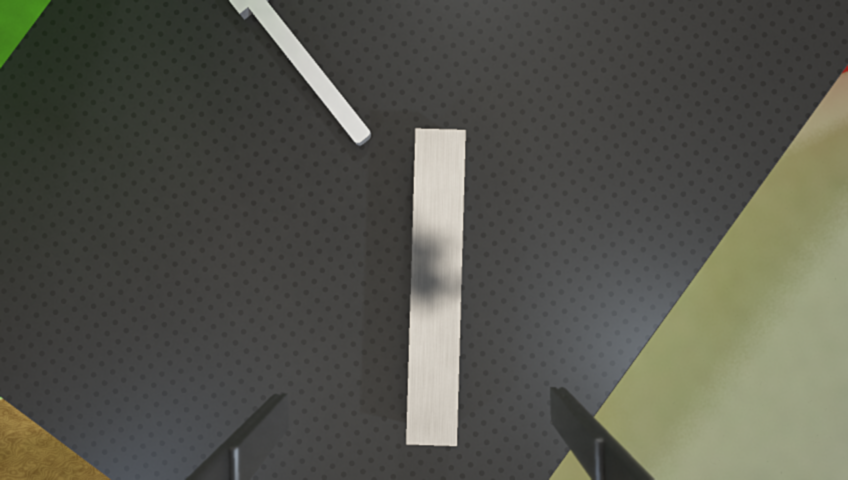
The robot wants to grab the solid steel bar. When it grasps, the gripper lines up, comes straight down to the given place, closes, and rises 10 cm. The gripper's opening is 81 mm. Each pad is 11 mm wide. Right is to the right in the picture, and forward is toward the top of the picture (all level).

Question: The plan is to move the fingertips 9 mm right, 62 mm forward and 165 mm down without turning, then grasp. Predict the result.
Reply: It swings in the fingers, since they grip too far from its center of mass.

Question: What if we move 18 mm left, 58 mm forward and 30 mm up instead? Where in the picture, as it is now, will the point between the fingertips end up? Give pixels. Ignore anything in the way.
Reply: (341, 210)

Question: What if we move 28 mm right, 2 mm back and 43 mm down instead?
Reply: (488, 371)

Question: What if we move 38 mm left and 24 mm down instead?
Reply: (319, 380)

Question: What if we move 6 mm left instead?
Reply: (400, 407)

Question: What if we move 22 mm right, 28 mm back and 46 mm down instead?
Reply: (472, 430)

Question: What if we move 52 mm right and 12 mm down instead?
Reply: (572, 393)

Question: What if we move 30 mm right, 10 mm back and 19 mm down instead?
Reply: (505, 413)
